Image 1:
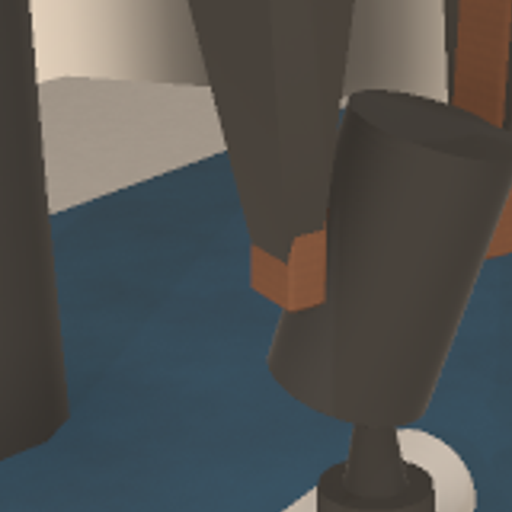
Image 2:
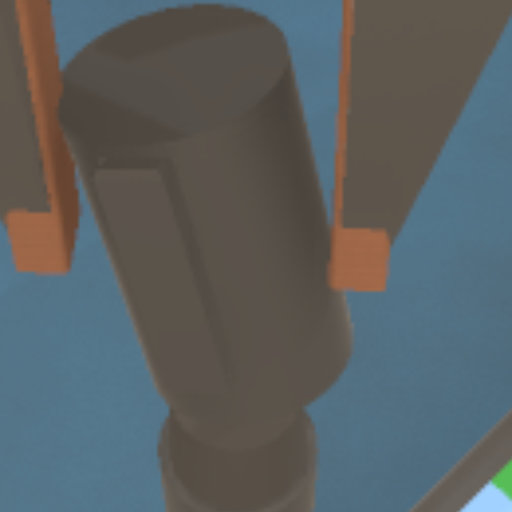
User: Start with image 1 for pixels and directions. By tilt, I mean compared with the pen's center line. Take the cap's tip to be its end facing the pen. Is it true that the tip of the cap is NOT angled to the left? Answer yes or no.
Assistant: no

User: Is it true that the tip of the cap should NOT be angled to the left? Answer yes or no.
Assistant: yes

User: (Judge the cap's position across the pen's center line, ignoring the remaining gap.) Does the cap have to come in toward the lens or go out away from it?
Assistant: in

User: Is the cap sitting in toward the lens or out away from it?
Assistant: out

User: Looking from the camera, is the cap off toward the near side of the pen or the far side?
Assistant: Far side

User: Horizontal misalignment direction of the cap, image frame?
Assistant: left

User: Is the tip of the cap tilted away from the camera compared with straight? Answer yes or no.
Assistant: yes
